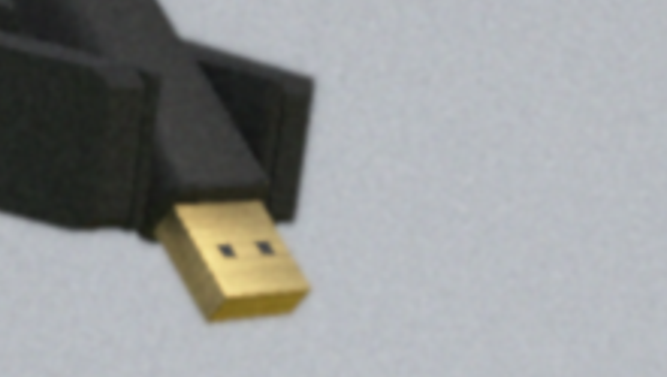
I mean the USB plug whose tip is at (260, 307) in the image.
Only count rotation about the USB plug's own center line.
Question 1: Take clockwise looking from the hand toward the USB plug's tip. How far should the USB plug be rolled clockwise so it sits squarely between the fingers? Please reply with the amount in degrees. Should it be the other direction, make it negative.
-2.3
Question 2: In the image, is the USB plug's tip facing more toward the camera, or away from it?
Toward
